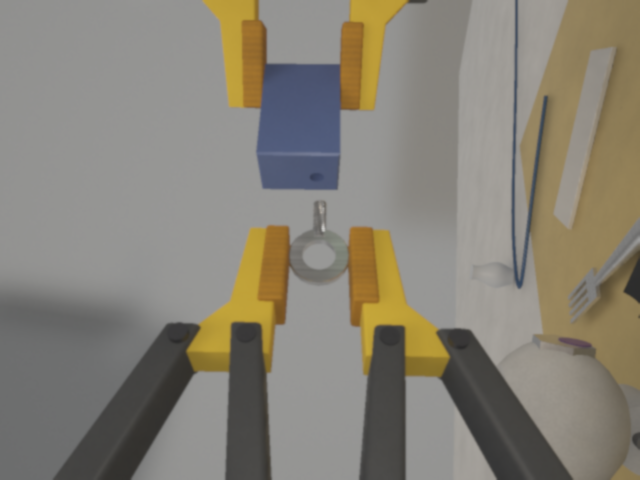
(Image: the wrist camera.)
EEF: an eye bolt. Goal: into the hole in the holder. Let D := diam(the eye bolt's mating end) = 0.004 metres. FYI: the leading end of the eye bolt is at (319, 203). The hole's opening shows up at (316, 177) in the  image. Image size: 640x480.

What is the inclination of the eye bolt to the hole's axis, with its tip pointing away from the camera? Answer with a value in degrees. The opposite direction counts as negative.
0
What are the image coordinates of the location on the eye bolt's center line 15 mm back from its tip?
(319, 247)
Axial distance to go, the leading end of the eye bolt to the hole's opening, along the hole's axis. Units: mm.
7 mm
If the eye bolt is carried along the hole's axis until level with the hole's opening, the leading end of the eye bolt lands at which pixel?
(320, 184)
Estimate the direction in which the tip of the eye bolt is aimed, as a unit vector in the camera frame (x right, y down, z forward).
[0.02, -0.88, 0.48]
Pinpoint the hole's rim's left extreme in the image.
(309, 177)
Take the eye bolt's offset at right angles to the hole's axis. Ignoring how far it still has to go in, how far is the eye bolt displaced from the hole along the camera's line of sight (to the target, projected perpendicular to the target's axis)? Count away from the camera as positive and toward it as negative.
+3 mm
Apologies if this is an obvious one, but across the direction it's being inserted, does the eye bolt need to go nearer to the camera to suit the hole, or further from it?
nearer
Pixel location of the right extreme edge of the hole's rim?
(324, 177)
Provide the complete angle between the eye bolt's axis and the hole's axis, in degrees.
0
